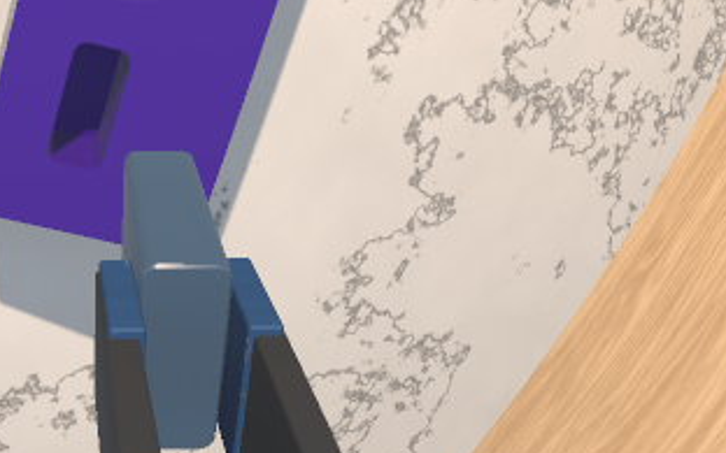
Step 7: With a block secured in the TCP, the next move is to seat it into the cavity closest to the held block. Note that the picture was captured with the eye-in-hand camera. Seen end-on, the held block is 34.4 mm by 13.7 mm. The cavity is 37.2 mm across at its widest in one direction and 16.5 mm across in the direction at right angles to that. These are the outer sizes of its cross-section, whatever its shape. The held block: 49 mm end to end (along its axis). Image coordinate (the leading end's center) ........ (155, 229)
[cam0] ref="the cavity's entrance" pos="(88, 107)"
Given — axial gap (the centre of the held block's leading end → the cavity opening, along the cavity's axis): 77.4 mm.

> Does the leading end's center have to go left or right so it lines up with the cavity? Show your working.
Leading end at (155, 229), cavity at (88, 107)
Gap along the axis ≈ 77.4 mm
Pushed straight in, it lands at (128, 108)
Its miss has a component of 39.3 px right
Scale that way ≈ 3.51 px/mm
Offset = 39.3 / 3.51 = 11.2 mm
Answer: Left
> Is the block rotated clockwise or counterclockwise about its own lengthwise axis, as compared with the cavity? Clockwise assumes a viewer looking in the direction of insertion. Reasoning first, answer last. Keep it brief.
Across its leading end, its midline runs from (124, 229) to (187, 229)
Matched to the cavity, that would run from (125, 222) to (185, 237)
So it's rolled about 14° counterclockwise
Answer: Counterclockwise
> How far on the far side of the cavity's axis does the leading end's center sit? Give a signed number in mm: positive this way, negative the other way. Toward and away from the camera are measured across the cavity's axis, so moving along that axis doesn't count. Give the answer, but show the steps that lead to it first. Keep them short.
Leading end at (155, 229), cavity at (88, 107)
Gap along the axis ≈ 77.4 mm
Pushed straight in, it lands at (128, 108)
Its miss has a component of 7.4 px away from the camera
Scale that way ≈ 3.3 px/mm
Offset = 7.4 / 3.3 = 2.2 mm
Answer: 2.2
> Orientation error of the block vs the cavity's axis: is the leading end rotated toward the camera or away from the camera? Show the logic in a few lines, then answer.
Leading end at (155, 229)
30 mm back along its center line: (169, 303)
If it were straight, that would be at (172, 307)
The difference has a component of 4.6 px toward the camera
At about 4.88 px/mm, that's 4.6 / 4.88 = 0.9 mm
Its rear end leans asin(0.9 / 30) = 2° that way, so its leading end points away from the camera
Answer: Away
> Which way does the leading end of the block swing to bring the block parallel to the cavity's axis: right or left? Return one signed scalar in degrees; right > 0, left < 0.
-1
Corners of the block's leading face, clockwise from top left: (126, 151), (191, 152), (182, 301), (122, 301)
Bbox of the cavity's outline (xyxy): [44, 39, 134, 172]
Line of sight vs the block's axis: 25°
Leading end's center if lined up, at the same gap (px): (99, 228)
